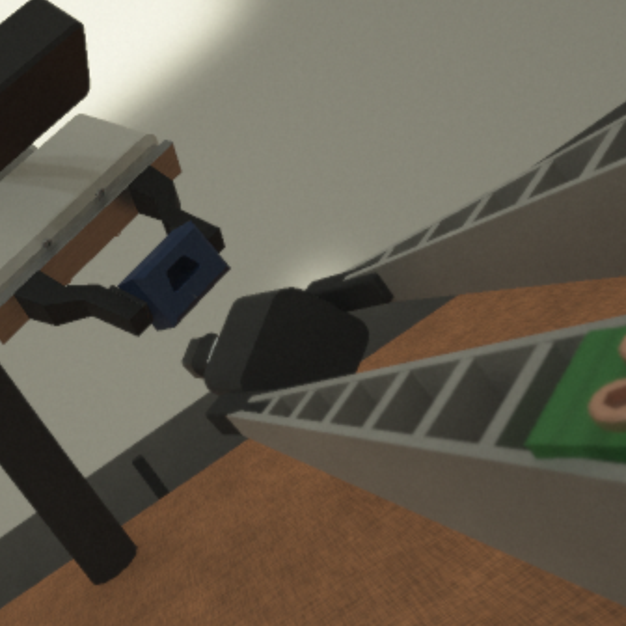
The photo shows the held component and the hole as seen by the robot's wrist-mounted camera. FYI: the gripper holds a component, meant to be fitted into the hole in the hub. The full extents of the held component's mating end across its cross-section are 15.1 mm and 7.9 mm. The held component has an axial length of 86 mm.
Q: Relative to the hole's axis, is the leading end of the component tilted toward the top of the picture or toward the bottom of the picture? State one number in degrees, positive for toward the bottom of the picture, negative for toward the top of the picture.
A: -1

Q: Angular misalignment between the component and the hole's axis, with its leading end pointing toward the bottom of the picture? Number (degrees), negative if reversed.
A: -1

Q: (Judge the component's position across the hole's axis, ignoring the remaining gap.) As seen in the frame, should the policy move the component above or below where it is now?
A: Above

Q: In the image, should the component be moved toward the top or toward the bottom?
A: Top

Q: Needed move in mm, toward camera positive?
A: -11.0 mm

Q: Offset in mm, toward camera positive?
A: 11.0 mm

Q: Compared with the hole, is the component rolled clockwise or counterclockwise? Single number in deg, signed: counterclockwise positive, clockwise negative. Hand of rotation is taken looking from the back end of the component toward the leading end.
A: 23

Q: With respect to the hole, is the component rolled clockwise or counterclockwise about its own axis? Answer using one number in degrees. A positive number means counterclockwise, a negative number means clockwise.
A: 23

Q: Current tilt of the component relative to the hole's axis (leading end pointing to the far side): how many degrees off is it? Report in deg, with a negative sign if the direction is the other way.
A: 9

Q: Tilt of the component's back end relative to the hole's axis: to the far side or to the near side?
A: near side

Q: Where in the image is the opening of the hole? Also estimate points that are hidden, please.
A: (181, 271)

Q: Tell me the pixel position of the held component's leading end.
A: (195, 354)

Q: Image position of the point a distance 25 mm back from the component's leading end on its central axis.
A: (218, 355)

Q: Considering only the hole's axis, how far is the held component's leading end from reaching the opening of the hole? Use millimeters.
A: 15.9 mm

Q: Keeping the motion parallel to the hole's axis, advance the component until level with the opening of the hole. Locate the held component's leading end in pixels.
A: (176, 357)

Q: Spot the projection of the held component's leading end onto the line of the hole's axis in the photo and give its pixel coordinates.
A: (200, 263)
